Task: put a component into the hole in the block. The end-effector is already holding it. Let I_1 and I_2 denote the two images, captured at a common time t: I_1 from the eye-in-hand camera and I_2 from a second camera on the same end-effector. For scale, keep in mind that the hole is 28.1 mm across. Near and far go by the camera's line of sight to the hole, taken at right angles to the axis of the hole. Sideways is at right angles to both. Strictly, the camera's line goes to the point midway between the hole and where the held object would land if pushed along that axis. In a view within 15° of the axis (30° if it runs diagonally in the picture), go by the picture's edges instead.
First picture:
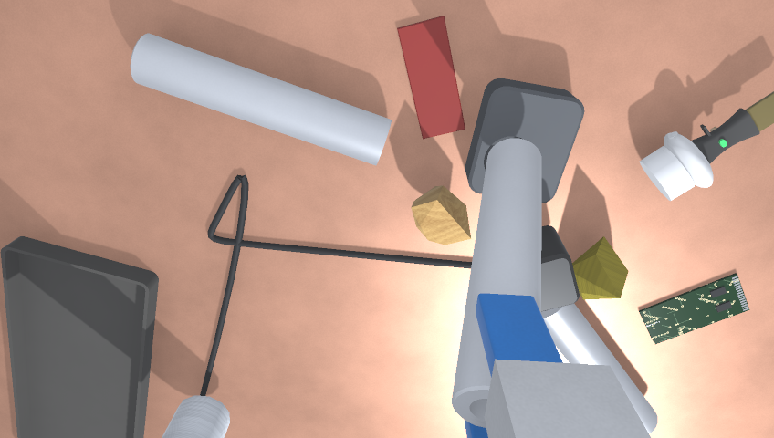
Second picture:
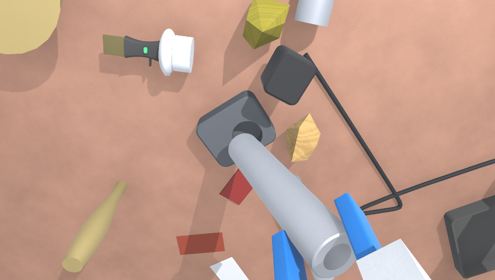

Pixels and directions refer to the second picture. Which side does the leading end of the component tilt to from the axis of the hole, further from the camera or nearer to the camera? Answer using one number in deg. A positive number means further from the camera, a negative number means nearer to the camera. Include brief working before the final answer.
Leading end at (243, 148)
50 mm back along its center line: (265, 174)
If it were straight, that would be at (244, 177)
The difference has a component of 0.6 px nearer to the camera
At about 1.18 px/mm, that's 0.6 / 1.18 = 0.5 mm
Its back end leans asin(0.5 / 50) = 1° that way, so its leading end points further from the camera
=> 1
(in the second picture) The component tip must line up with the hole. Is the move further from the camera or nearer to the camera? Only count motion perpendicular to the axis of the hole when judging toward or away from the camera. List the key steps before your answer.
The second picture: leading end at (243, 148), hole at (247, 135)
The first picture: leading end at (514, 160), hole at (509, 160)
Let g be the gap along the axis, d the offset away from the second picture's camera, and s the offset to the right in the second picture
s ≈ -4.2 mm
In the second picture it looks 10.8 mm out along the axis: 0.4 g + 0.92 d + 0.02 s = 10.8
In the first picture it looks 1.2 mm out along the axis: 0.39 g - 0.85 d + 0.35 s = 1.2
Solving: g = 16.8 mm, d = 4.5 mm
=> nearer
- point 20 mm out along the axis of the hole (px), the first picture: (515, 174)
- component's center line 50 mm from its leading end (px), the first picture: (509, 224)
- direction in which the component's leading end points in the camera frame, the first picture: [0.23, -0.66, 0.72]
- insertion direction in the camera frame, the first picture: [0.05, -0.46, 0.89]
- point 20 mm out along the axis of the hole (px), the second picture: (248, 144)
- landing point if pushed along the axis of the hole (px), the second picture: (243, 140)
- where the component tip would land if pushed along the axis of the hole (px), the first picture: (508, 150)
